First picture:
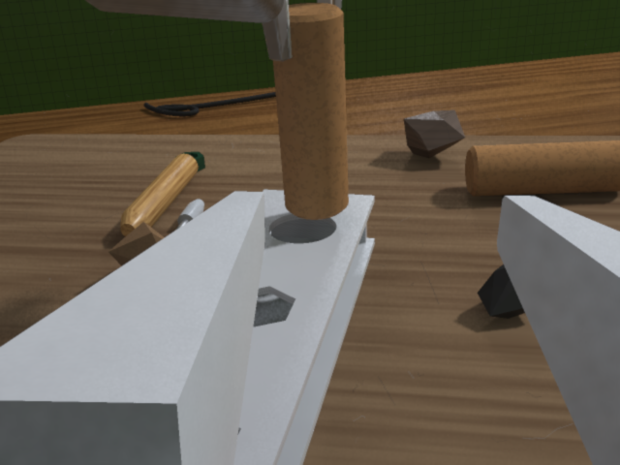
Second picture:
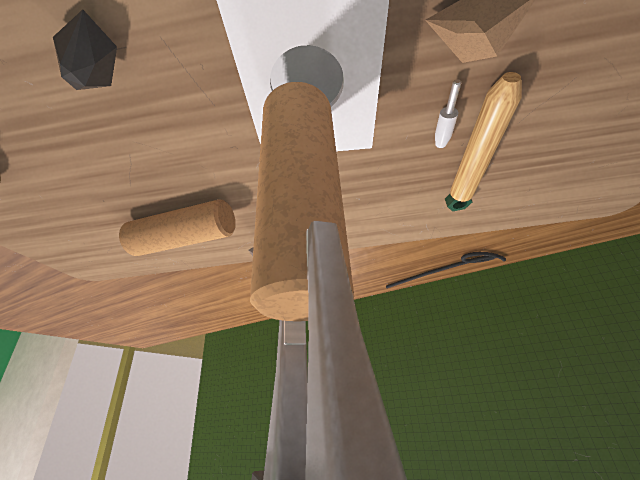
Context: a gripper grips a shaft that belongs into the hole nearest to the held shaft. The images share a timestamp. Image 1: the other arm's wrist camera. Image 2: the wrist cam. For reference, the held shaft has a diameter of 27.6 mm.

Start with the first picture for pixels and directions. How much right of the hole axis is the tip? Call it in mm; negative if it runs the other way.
6.7

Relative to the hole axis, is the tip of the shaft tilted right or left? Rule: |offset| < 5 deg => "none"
none

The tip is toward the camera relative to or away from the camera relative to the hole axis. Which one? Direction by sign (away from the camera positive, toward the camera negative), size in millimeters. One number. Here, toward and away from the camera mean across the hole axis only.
5.5

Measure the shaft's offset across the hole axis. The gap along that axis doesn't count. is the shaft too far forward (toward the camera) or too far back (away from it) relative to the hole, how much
too far back, 5.5 mm

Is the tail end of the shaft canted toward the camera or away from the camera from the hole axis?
toward
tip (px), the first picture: [316, 206]
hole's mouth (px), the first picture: [302, 227]
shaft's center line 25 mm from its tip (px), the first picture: [313, 153]
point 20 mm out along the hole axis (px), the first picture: [300, 184]
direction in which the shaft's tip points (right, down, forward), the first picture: [0.05, 0.87, 0.49]
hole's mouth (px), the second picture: [307, 84]
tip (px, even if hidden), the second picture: [297, 111]
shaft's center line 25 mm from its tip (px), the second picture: [298, 154]
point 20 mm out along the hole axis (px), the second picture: [309, 117]
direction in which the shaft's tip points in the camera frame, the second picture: [-0.06, -0.85, 0.53]
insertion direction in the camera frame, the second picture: [-0.06, -0.87, 0.50]
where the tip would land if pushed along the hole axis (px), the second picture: [297, 101]
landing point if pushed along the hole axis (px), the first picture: [317, 220]

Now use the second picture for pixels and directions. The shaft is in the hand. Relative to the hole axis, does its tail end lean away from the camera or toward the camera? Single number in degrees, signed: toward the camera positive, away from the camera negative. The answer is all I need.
2

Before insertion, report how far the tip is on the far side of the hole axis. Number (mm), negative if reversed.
7.4

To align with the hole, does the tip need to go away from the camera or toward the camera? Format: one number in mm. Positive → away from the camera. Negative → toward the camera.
-7.4
